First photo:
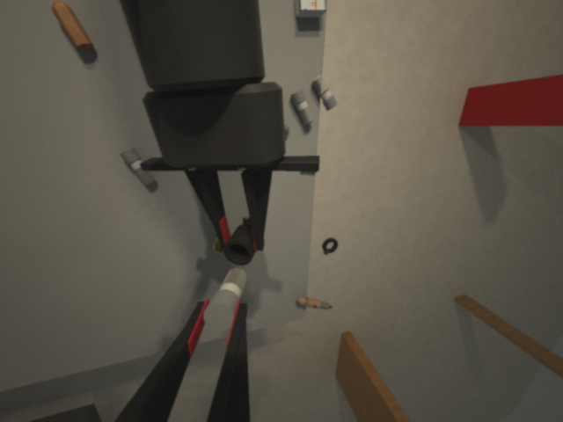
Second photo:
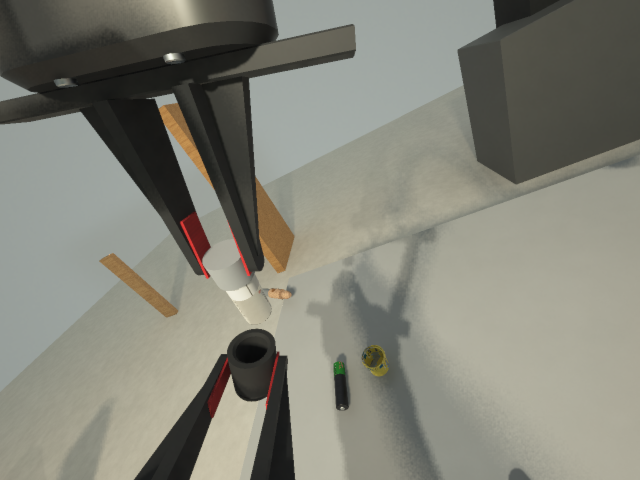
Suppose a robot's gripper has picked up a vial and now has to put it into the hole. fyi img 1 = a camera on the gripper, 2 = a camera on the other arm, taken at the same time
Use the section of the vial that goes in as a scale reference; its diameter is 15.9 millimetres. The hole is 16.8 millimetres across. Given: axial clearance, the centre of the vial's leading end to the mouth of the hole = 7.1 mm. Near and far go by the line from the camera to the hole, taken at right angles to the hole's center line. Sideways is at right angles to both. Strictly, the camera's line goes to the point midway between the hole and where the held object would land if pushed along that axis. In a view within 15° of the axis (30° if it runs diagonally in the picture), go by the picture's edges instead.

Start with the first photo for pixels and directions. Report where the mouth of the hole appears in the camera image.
(237, 253)
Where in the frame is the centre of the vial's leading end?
(237, 276)
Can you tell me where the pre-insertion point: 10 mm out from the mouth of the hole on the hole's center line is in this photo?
(233, 261)
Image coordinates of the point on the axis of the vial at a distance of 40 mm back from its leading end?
(223, 306)
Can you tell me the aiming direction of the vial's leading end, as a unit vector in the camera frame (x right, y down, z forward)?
[0.03, -0.19, 0.98]
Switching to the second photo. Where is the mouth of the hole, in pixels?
(251, 347)
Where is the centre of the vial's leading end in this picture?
(258, 312)
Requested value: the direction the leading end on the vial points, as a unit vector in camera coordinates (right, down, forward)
[0.16, 0.73, 0.66]
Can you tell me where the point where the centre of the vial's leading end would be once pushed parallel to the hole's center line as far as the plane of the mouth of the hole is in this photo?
(260, 321)
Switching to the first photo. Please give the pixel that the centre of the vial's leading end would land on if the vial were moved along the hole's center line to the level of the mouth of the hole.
(240, 270)
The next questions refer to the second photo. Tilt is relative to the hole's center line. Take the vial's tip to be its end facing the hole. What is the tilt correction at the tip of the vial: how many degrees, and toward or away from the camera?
11.8° toward the camera
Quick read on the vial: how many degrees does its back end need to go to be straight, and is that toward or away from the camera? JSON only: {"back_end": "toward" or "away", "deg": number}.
{"back_end": "away", "deg": 11.8}
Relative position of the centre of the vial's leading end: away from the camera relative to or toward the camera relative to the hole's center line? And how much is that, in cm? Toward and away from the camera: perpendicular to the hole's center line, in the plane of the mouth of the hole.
Away, 1.65 cm
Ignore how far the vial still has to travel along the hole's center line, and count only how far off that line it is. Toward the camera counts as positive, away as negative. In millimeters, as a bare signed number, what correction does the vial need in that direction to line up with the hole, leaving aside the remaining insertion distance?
16.5
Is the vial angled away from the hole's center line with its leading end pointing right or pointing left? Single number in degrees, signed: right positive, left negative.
14.1
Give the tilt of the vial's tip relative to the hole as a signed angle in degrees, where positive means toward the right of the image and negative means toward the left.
+14.1°
